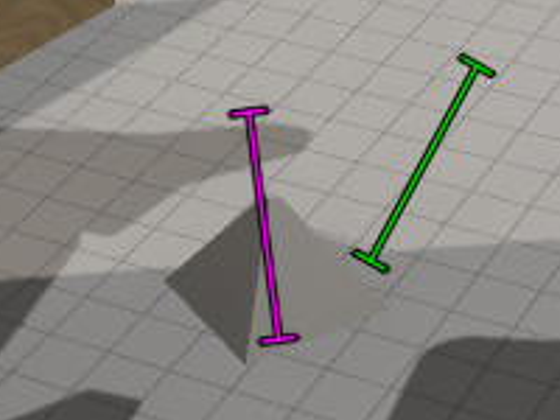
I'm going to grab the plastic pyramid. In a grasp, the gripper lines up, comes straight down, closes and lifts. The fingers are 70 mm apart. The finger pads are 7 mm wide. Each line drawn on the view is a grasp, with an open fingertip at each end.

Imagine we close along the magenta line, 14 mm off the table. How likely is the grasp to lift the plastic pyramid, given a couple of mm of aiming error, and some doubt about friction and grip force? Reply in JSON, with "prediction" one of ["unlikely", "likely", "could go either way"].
{"prediction": "unlikely"}
